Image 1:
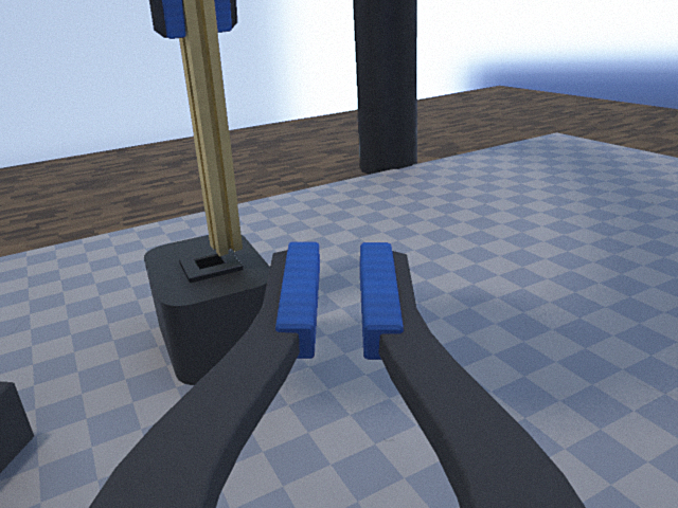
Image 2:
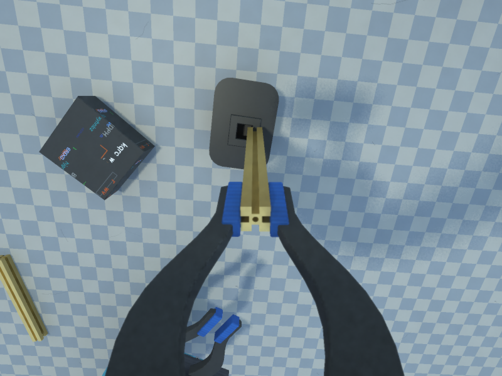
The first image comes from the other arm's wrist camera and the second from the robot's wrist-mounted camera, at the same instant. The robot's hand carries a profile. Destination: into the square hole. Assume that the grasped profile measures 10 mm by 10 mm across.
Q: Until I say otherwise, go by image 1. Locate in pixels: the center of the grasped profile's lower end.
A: [226, 247]
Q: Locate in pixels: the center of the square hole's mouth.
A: [209, 261]
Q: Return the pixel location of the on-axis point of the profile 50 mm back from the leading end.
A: [210, 129]
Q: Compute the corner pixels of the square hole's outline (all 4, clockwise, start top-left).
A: [194, 259], [219, 253], [225, 262], [200, 268]
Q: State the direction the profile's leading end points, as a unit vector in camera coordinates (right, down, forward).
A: [0.01, 0.85, 0.53]
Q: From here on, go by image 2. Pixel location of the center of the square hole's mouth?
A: [244, 132]
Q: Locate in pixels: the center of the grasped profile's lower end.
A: [254, 134]
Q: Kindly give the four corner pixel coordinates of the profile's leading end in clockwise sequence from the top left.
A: [247, 127], [262, 127], [261, 141], [247, 141]
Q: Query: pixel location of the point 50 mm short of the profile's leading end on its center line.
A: [255, 160]
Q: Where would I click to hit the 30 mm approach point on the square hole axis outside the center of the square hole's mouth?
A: [243, 138]
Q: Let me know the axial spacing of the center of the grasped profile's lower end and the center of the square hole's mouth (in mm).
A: 4.2 mm
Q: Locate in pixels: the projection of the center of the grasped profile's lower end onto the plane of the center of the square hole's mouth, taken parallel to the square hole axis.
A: [254, 133]
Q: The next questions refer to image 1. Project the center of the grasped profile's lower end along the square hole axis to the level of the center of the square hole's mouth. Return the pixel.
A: [227, 256]
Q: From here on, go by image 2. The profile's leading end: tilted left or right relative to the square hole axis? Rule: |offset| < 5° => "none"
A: none
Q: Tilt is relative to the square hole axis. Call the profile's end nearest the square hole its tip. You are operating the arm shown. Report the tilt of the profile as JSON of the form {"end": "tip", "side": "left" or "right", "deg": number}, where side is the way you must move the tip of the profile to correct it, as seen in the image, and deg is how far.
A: {"end": "tip", "side": "left", "deg": 1.5}
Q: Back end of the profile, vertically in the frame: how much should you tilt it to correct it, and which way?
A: 7.6°, up
